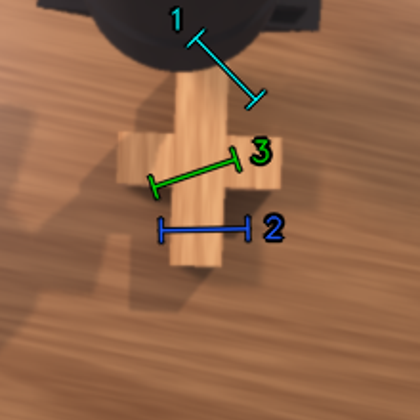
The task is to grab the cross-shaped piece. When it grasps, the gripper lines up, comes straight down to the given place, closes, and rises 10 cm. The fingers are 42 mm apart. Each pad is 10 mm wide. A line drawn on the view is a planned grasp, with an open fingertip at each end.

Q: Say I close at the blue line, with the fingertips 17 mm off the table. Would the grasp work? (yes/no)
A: yes
